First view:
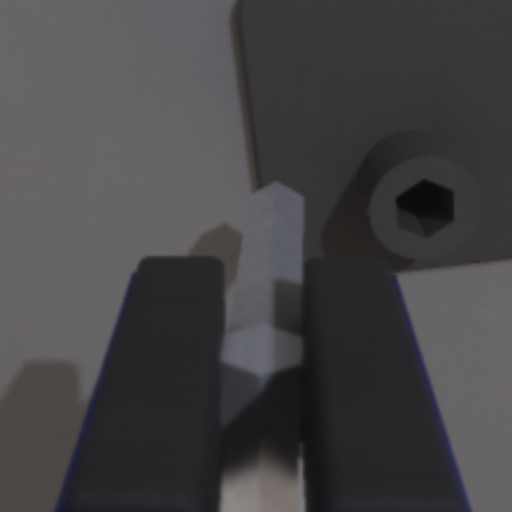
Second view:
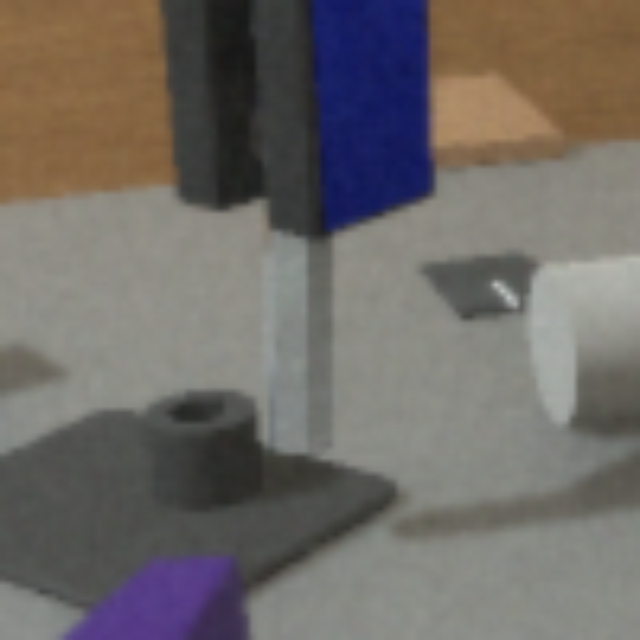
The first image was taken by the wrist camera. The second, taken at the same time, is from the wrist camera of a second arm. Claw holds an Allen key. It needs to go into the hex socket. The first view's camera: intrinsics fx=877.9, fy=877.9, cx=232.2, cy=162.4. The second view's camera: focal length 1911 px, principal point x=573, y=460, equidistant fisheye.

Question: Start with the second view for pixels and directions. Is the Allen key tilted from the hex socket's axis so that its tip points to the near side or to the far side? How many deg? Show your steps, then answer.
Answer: If it were straight, the Allen key would be seen about 67° from end-on
It's seen about 64° from end-on
Its back end leans 67 - 64 = 3° to the near side, so its tip points to the far side
Answer: Far side, 3°
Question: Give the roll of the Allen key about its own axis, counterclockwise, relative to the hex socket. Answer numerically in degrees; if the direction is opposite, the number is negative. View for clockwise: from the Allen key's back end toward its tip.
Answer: -7
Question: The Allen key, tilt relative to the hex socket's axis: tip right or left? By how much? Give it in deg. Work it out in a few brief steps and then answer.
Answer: Tip at x=300, y=444
20 mm back along its center line: x=299, y=301
If it were straight, that would be at x=288, y=298
The difference has a component of 10.1 px right
At about 7.95 px/mm, that's 10.1 / 7.95 = 1.3 mm
Its back end leans asin(1.3 / 20) = 4° that way, so its tip points left
Answer: Left, 4°
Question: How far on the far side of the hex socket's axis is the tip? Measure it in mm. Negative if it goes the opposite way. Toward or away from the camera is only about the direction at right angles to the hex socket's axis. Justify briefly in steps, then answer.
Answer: The second view: tip at x=300, y=444, hex socket at x=199, y=410
The first view: tip at x=276, y=208, hex socket at x=425, y=208
Let g be the gap along the axis, d the offset away from the second view's camera, and s the offset to the right in the second view
s ≈ 13.0 mm
In the second view it looks -5.8 mm out along the axis: 0.93 g + 0.36 d - 0.01 s = -5.8
In the first view it looks -9.4 mm out along the axis: 0.45 g + 0.83 d + 0.33 s = -9.4
Solving: g = 0.4 mm, d = -16.7 mm
Answer: -16.7
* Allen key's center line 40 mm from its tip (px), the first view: x=262, y=373
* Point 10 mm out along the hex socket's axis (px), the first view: x=441, y=239
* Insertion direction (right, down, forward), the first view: [-0.01, -0.35, 0.94]
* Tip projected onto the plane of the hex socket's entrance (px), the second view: x=300, y=448
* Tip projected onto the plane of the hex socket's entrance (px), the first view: x=276, y=207
